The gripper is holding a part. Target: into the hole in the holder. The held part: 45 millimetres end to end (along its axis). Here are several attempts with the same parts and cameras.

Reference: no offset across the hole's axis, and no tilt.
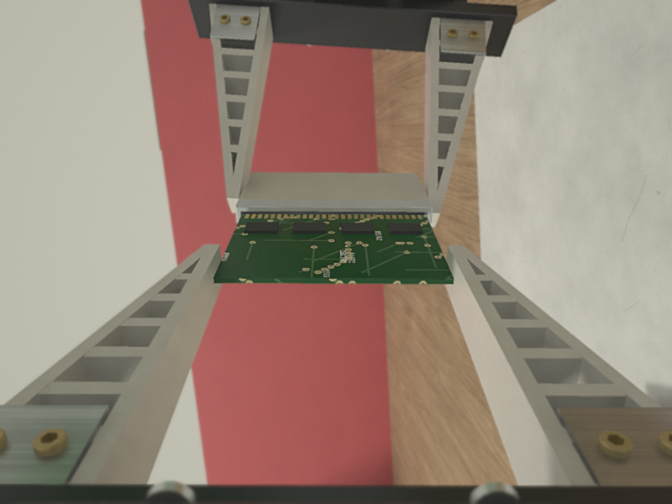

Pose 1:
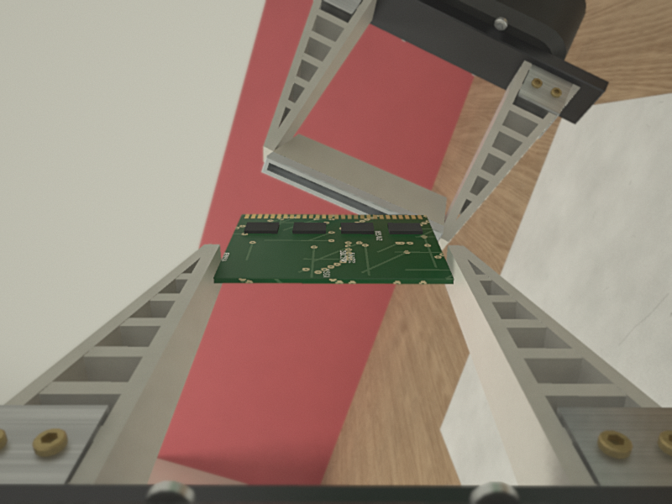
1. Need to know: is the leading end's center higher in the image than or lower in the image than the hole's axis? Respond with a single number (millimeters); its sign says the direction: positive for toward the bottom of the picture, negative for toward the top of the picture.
+2.6
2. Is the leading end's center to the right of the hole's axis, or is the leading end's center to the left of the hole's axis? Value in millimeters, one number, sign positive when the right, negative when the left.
-3.9
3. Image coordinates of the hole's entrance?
(350, 202)
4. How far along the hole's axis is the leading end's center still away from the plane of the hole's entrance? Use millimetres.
7.6 mm

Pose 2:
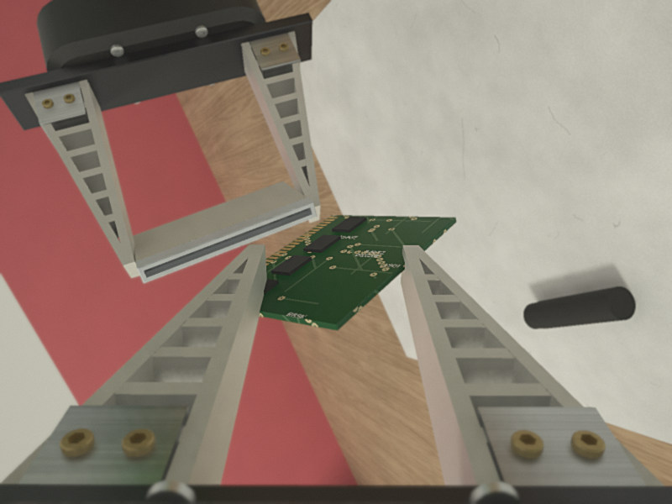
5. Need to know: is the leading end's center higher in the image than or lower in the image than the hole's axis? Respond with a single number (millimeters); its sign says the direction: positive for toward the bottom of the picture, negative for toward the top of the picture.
-2.5
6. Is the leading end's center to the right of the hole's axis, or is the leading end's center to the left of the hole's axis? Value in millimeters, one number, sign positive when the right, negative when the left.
+8.4
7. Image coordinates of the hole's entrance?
(231, 241)
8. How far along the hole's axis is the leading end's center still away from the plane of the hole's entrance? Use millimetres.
26.6 mm

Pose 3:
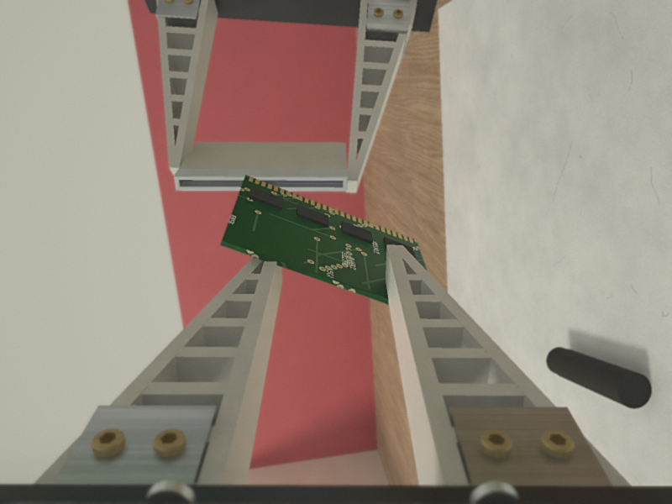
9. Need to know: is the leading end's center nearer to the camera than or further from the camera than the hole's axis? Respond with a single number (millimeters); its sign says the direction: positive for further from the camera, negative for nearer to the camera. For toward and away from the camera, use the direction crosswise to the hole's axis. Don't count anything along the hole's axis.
-7.2
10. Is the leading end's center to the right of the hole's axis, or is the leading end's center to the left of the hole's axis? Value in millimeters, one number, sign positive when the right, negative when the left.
+25.2
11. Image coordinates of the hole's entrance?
(261, 183)
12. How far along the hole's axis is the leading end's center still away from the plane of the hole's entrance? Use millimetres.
28.9 mm

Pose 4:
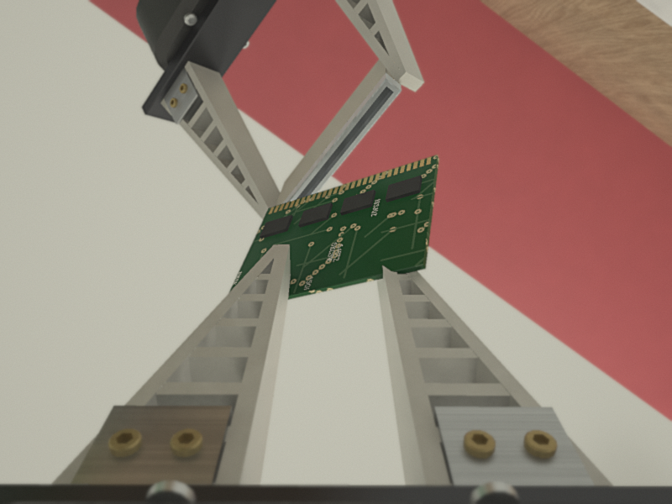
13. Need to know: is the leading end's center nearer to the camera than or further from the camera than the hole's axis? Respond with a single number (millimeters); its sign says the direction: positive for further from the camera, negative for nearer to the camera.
+2.8
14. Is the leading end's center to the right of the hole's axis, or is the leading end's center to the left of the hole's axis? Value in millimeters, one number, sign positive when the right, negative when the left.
+6.7
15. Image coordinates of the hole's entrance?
(328, 165)
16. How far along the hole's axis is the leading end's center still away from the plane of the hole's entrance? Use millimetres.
6.2 mm

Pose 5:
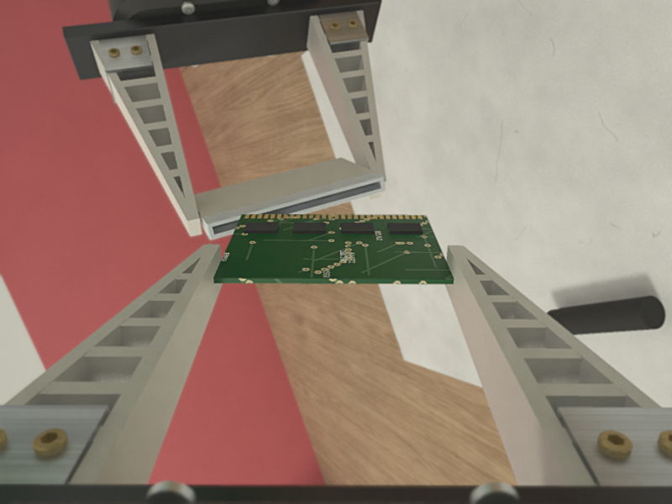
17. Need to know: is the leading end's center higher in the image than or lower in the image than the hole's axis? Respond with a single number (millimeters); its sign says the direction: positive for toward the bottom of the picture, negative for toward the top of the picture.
+0.9
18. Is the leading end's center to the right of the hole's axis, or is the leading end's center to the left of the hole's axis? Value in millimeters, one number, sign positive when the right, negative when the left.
+6.9
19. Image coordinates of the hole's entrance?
(300, 206)
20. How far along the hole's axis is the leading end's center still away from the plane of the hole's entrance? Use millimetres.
12.6 mm
